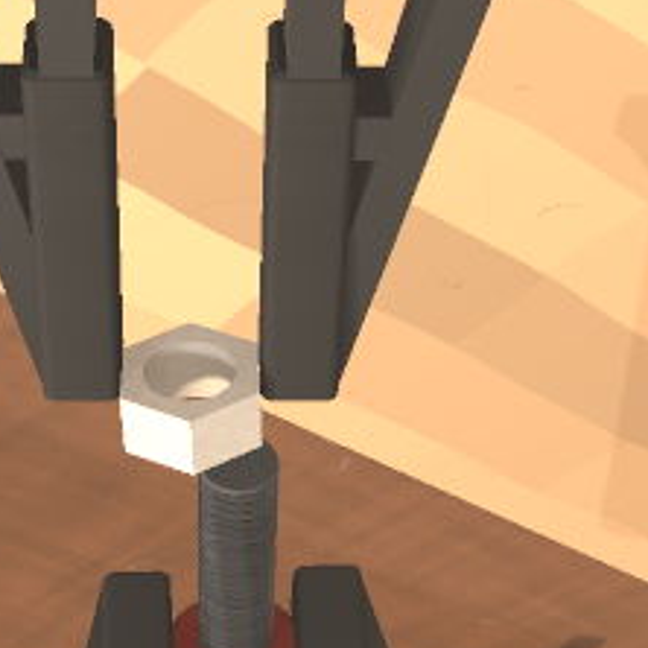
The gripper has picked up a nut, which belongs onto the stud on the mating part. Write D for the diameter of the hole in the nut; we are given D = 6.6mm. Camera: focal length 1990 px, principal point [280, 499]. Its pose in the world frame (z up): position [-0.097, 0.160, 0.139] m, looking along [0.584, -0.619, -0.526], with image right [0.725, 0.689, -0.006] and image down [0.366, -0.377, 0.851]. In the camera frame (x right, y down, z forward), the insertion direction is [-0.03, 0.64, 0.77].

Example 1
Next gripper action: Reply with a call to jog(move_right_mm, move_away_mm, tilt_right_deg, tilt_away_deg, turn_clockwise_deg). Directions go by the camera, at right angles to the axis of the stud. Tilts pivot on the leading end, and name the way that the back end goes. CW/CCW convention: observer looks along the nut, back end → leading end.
jog(3.2, -1.4, 3, -8, 0)
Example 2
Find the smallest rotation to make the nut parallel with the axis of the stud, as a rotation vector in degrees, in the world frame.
[6, 5, -3]
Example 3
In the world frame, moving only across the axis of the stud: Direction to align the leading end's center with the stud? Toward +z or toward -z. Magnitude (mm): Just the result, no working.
+z, 1.3 mm
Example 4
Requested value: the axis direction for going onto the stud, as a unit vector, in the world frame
[0.66, -0.74, 0.14]
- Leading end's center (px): [193, 426]
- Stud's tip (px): [238, 461]
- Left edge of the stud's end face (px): [198, 461]
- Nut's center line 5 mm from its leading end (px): [189, 371]
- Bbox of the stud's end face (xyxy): [198, 431, 278, 491]
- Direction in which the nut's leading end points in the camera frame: [0.03, 0.74, 0.68]
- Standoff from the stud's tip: 2.2 mm
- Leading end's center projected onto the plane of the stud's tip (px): [194, 446]
